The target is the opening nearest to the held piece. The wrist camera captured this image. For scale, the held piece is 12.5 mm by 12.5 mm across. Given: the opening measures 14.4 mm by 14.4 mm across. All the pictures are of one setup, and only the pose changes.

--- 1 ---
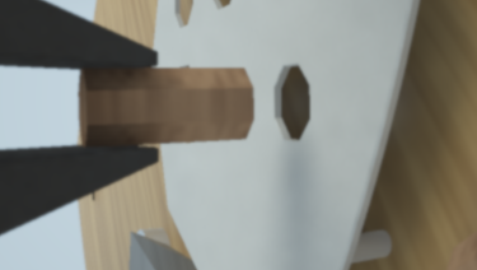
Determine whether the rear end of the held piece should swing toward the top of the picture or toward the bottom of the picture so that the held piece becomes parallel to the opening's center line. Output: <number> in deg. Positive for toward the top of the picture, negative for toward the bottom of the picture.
1
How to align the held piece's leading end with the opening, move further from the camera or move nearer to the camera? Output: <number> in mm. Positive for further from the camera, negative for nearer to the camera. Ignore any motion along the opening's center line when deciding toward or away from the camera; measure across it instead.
3.3
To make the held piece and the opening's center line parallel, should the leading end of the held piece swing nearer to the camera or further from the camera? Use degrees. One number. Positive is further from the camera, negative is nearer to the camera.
0
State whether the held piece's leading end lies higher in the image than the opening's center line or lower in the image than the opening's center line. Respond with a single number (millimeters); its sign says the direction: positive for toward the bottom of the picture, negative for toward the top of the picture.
0.0
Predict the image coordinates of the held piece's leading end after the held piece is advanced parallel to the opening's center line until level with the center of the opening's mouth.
[299, 103]
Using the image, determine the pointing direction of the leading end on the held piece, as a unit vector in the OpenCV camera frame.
[0.94, -0.02, 0.33]

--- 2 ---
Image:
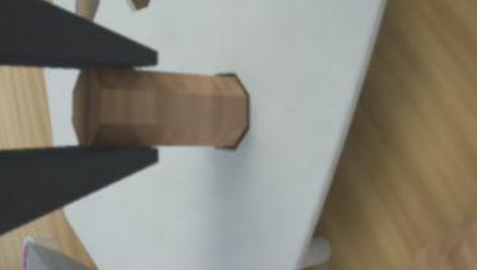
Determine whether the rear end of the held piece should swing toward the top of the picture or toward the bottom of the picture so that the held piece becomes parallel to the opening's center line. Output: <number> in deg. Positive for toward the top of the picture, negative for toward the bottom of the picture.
-2
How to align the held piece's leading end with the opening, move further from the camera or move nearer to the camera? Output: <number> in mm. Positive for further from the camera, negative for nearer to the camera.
1.7
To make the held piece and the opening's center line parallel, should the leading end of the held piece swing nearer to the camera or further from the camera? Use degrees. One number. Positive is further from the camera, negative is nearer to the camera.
1
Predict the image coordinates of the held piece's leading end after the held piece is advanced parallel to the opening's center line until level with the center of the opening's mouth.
[230, 111]
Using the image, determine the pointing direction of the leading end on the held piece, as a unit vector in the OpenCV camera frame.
[0.83, 0.05, 0.56]

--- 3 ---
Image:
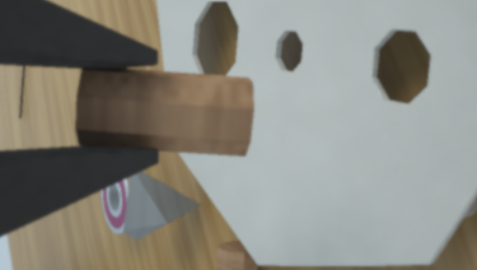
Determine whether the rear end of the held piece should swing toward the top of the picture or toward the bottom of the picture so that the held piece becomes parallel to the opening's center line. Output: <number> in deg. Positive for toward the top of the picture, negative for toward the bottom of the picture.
-3
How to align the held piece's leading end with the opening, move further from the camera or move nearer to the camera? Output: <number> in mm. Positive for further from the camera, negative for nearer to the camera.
-6.2
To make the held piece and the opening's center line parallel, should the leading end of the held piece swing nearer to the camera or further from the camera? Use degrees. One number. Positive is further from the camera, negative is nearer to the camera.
28
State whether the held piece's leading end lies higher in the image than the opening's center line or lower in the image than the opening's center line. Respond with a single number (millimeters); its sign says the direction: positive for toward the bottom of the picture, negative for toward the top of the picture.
9.5
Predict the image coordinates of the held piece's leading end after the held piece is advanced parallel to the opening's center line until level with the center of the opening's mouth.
[375, 113]
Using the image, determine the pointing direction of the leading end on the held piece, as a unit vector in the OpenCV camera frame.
[1.00, 0.07, 0.07]

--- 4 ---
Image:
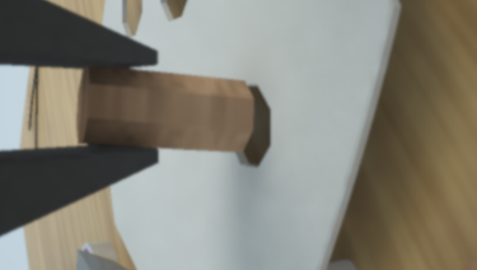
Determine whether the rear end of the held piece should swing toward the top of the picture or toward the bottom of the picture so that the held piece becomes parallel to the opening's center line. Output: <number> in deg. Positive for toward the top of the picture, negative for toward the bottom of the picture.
-5
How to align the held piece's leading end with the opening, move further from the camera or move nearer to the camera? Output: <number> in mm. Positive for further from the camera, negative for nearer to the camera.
0.1
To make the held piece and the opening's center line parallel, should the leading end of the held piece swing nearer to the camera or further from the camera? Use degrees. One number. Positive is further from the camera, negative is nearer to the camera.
4
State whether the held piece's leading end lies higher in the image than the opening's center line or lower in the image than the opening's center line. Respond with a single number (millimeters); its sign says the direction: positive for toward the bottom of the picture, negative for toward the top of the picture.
-1.6
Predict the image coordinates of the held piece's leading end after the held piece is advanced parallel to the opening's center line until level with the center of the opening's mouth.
[248, 116]
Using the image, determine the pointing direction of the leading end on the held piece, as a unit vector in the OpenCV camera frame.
[0.93, 0.08, 0.36]
